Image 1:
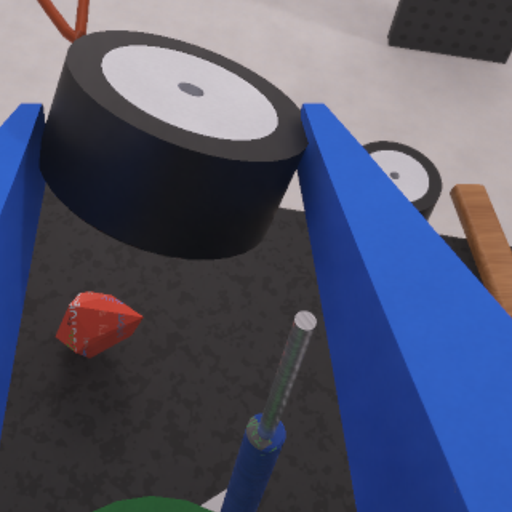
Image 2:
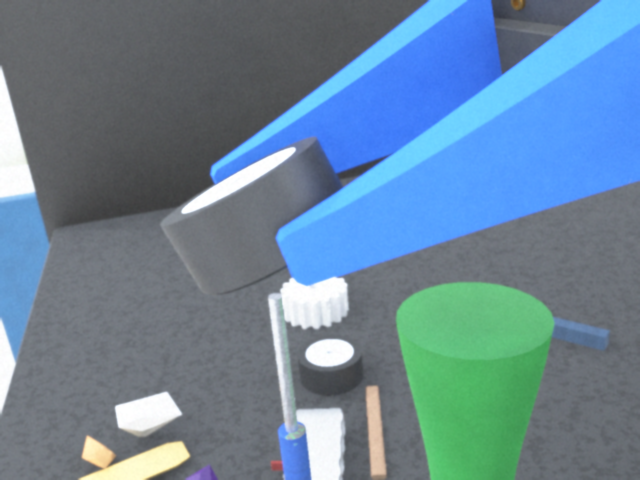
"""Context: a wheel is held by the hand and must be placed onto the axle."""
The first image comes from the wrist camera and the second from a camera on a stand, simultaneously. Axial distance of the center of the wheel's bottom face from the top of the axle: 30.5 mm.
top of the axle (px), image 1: [305, 320]
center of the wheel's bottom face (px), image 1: [154, 184]
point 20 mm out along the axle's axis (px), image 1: [325, 263]
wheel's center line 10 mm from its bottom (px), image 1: [172, 137]
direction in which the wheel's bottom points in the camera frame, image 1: [-0.32, 0.84, 0.43]
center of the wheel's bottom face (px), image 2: [277, 248]
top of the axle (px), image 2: [275, 296]
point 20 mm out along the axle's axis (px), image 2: [267, 238]
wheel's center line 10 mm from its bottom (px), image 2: [258, 214]
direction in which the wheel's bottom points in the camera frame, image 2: [0.47, 0.85, 0.25]
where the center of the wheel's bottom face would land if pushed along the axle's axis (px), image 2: [290, 351]
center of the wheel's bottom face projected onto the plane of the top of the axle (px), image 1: [146, 279]
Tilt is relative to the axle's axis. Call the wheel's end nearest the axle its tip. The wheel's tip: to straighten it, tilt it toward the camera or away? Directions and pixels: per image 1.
Away, by 22°.
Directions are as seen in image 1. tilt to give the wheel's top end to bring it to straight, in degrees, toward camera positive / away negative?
+22°
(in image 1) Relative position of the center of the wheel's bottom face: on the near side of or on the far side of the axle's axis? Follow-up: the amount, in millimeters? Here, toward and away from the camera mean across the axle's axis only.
1.1 mm to the far side
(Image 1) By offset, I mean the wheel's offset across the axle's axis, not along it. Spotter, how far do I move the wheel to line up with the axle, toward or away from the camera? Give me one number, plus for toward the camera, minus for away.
+1.1 mm
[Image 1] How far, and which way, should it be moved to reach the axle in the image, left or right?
33.2 mm right
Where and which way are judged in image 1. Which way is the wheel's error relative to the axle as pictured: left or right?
Left
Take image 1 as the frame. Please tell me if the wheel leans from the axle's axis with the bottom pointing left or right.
left
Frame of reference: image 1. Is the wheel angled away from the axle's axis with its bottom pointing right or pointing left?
left
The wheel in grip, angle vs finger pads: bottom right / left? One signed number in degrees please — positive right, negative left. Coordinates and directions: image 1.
-19
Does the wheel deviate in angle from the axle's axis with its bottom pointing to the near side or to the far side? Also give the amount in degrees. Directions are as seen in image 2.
9 deg to the near side
